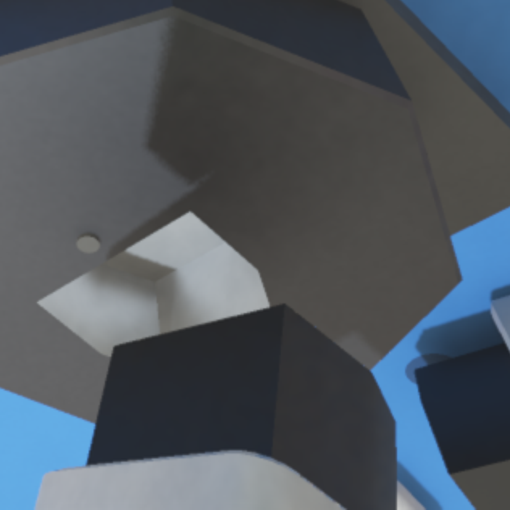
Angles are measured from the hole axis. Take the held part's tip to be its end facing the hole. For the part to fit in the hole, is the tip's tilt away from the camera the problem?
No
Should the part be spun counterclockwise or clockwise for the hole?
Clockwise
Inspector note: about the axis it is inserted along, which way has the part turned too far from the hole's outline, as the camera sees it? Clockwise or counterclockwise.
counterclockwise
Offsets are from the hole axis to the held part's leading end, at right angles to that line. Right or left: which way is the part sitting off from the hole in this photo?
right
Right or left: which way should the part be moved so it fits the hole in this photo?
left
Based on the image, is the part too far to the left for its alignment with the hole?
No
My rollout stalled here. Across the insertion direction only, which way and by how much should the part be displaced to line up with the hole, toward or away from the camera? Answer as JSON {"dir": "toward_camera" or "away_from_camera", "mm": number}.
{"dir": "away_from_camera", "mm": 4.7}
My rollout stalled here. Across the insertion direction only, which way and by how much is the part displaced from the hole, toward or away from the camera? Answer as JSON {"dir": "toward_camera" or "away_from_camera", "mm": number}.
{"dir": "toward_camera", "mm": 4.7}
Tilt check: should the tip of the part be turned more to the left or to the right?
left
